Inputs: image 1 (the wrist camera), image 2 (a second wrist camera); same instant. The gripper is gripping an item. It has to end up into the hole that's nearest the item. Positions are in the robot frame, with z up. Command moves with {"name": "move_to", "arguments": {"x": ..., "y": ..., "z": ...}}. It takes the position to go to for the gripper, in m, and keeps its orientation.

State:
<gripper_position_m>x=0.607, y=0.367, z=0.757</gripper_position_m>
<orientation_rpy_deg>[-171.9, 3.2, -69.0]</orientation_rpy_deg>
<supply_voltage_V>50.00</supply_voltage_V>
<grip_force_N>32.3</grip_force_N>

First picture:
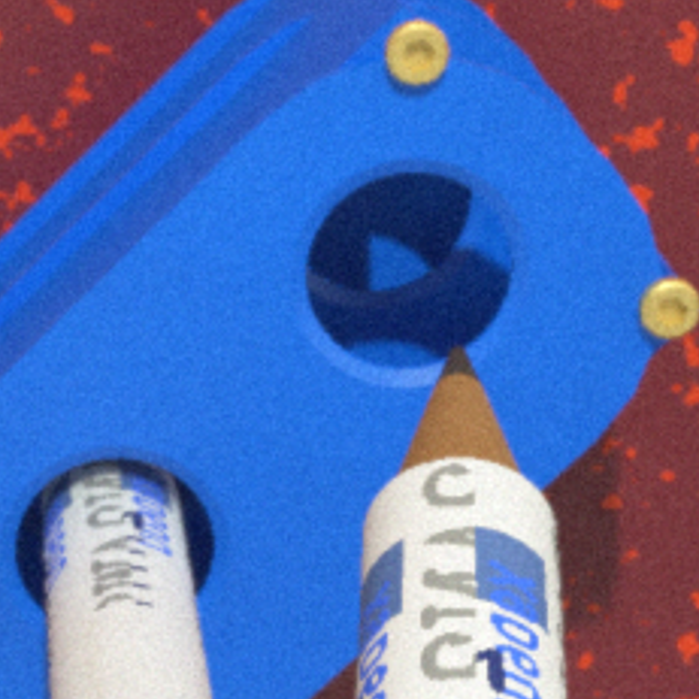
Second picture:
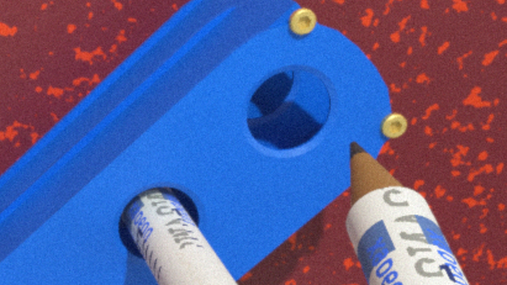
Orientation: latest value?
[-171.9, 3.2, -69.0]

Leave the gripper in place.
{"name": "move_to", "arguments": {"x": 0.607, "y": 0.367, "z": 0.757}}
